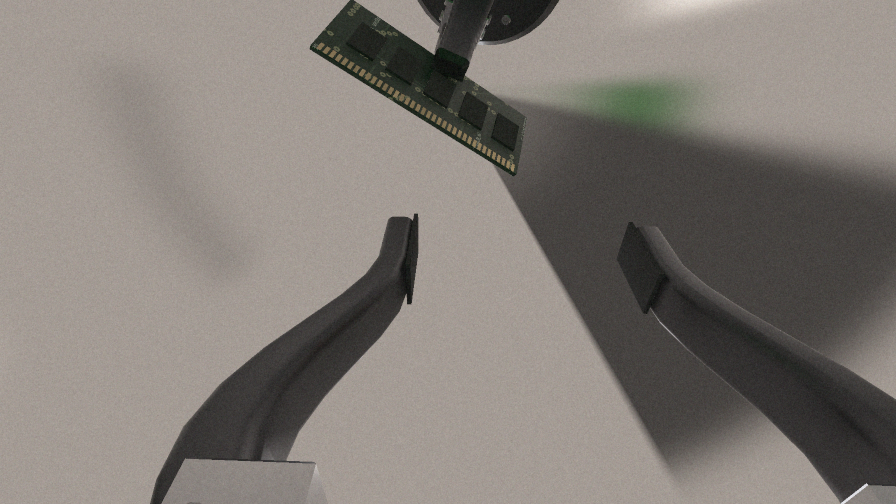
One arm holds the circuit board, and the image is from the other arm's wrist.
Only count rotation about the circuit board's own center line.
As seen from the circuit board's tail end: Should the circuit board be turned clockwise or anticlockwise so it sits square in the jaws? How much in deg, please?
Clockwise, 9.3°
